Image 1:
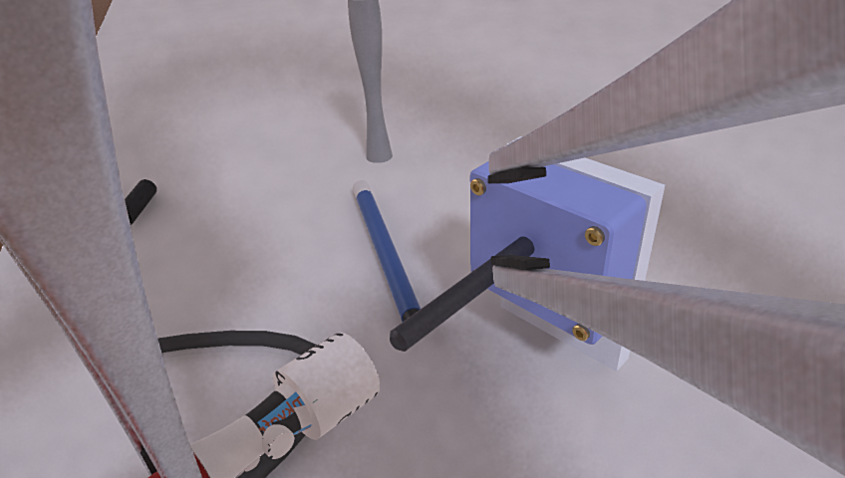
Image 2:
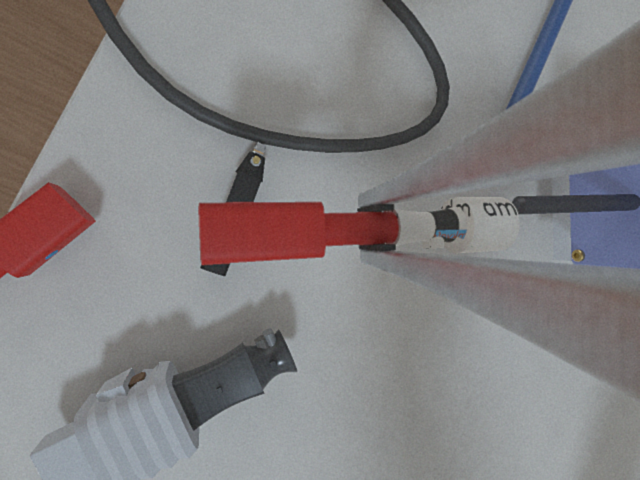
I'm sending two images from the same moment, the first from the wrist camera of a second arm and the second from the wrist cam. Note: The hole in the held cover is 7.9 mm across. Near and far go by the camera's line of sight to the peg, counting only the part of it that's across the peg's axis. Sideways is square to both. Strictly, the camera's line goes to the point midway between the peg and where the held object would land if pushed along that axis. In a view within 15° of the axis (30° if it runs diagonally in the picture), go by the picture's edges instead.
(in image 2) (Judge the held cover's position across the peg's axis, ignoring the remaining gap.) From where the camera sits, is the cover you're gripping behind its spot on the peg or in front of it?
In front
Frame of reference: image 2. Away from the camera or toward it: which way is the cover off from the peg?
toward
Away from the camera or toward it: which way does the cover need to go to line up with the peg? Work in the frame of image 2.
away
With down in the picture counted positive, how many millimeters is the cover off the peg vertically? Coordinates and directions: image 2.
6.8 mm
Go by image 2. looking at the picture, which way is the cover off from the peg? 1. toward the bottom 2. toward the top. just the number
1
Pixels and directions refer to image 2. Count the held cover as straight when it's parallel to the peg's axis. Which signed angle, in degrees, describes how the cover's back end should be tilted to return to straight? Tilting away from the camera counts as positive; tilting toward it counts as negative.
+2°
